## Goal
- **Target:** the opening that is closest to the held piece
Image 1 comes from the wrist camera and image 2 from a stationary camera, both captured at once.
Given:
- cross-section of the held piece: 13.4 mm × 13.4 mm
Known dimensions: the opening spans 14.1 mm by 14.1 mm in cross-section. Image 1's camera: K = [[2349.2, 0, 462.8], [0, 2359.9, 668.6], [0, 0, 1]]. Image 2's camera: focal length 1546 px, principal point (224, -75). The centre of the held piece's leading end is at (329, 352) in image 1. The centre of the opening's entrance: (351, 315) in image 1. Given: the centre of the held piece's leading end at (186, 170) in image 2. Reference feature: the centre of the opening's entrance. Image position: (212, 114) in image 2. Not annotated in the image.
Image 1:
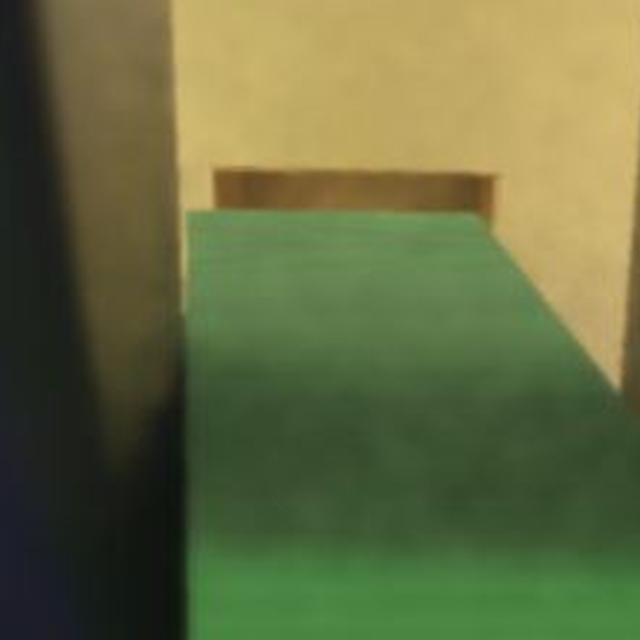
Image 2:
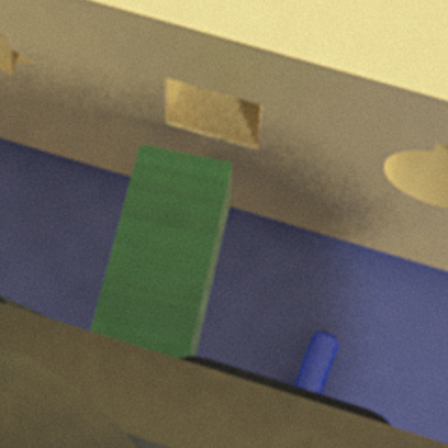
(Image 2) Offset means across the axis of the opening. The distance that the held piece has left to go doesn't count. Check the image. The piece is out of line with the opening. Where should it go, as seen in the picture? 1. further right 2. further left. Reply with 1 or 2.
1
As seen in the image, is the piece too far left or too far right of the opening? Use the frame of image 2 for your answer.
Too far left
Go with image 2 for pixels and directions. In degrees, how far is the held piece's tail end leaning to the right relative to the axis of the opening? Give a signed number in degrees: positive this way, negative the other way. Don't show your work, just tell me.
5
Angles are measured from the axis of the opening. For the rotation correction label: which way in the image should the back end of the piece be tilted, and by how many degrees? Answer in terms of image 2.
Left, 5°
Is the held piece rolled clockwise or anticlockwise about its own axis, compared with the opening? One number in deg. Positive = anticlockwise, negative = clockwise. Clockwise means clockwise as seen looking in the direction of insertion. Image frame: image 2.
0
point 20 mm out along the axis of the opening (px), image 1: (339, 402)
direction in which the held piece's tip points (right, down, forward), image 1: [-0.11, -0.33, 0.94]
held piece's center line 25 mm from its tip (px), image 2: (146, 335)
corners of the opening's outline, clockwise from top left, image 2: (166, 78), (260, 105), (256, 148), (167, 123)
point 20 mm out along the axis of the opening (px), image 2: (169, 235)
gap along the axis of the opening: 9.9 mm
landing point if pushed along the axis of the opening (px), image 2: (207, 112)
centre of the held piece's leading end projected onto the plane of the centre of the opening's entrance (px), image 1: (336, 314)
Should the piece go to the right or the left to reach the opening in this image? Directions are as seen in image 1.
The right
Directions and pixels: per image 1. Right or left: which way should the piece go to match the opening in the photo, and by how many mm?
Right, 0.8 mm
